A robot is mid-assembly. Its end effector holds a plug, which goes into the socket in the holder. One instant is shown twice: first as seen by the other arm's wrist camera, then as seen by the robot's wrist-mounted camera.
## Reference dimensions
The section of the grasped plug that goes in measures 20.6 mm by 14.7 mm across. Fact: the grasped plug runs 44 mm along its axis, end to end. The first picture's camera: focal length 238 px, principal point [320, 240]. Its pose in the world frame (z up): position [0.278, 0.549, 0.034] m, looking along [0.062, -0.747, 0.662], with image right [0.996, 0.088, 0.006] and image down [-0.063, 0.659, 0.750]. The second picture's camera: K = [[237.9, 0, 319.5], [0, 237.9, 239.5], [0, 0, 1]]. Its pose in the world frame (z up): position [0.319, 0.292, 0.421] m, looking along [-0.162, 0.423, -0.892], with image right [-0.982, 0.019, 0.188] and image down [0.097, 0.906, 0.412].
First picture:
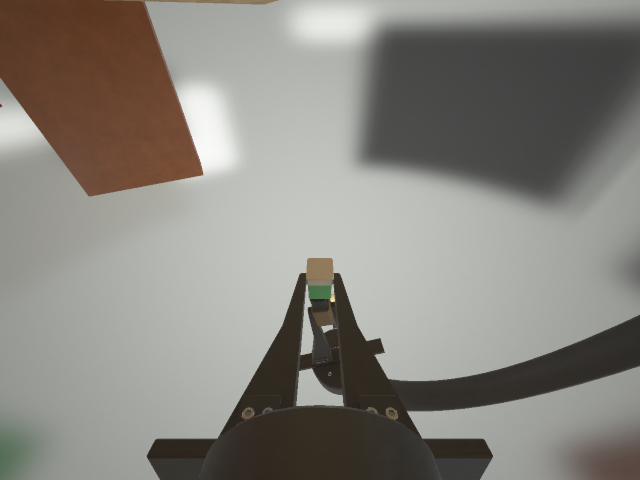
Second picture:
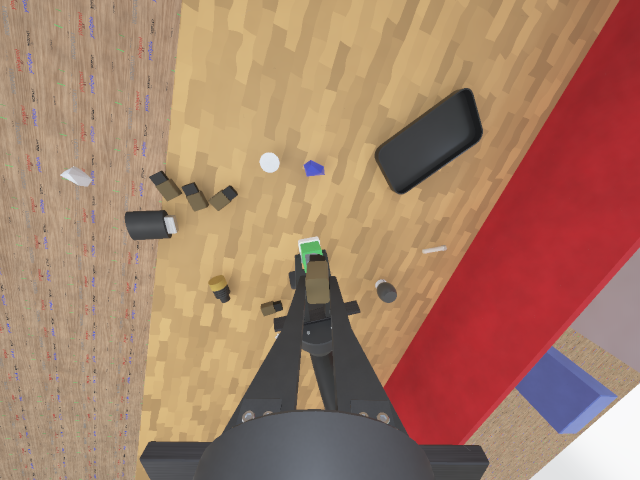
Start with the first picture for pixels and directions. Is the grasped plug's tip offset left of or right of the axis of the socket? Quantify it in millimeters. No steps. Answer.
left, 3 mm

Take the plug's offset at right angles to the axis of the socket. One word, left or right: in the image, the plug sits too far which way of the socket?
left

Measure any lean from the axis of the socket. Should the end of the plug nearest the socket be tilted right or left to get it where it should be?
right

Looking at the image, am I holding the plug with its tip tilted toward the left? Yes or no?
Yes

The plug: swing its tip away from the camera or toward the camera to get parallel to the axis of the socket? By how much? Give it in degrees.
away, 9 degrees

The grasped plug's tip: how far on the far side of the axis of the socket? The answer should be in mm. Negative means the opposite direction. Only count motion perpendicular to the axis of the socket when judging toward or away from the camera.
7
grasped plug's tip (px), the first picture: [316, 292]
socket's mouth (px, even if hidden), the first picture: [319, 287]
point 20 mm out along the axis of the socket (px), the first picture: [319, 302]
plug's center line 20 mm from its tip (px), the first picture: [320, 303]
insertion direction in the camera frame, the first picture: [0.00, -0.83, -0.56]
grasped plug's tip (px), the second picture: [318, 263]
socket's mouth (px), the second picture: [313, 261]
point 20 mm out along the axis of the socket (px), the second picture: [317, 273]
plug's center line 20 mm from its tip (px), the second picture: [318, 274]
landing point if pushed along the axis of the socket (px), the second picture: [315, 255]
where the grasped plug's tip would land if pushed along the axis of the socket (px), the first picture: [316, 282]

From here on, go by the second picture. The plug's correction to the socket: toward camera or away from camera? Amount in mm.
Away from camera, 7 mm.

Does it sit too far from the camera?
No.
